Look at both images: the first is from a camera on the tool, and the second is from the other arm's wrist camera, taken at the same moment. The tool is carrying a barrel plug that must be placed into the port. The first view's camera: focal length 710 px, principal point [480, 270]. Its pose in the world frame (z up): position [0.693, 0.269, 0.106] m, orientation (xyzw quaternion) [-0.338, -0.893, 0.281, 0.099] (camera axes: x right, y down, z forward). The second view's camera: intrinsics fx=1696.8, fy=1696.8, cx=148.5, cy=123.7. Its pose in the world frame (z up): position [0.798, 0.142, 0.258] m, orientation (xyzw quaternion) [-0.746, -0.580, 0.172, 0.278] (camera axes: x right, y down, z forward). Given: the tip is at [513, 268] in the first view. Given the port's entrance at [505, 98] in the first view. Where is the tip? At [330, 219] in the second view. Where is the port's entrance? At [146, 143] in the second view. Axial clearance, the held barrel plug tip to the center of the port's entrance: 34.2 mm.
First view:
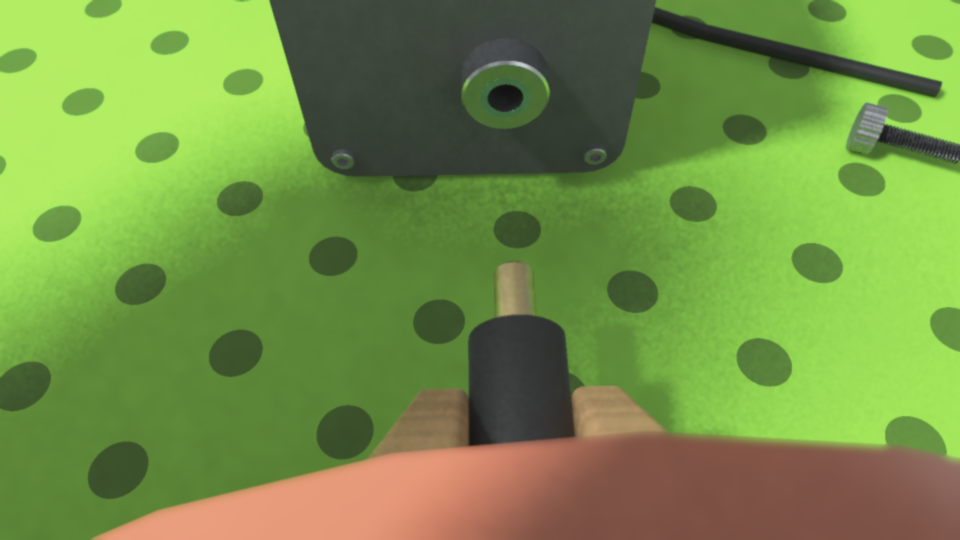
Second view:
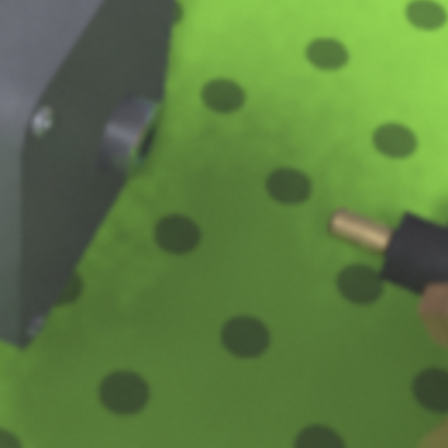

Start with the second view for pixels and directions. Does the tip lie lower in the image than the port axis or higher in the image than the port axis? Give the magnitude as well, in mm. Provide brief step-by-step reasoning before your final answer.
Tip at [330, 219], port at [146, 143]
Gap along the axis ≈ 34.2 mm
Pushed straight in, it lands at [146, 143]
Its miss has a component of 0.2 px up in the image
Scale that way ≈ 5.8 px/mm
Offset = 0.2 / 5.8 = 0.0 mm
So: 0.0 mm
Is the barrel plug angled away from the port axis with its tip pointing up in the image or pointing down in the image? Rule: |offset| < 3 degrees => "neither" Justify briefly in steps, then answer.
Tip at [330, 219]
20 mm back along its center line: [443, 265]
If it were straight, that would be at [443, 265]
The difference has a component of 0.0 px down in the image
At about 6.04 px/mm, that's 0.0 / 6.04 = 0.0 mm
Its tail end leans asin(0.0 / 20) = 0° that way
So: neither
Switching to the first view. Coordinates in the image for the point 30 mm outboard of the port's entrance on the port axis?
[512, 244]
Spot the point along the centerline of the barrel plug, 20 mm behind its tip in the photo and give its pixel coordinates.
[519, 405]
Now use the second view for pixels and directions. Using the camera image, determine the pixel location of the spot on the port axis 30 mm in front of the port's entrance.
[307, 209]
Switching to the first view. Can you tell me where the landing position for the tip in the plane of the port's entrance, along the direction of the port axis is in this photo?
[505, 97]
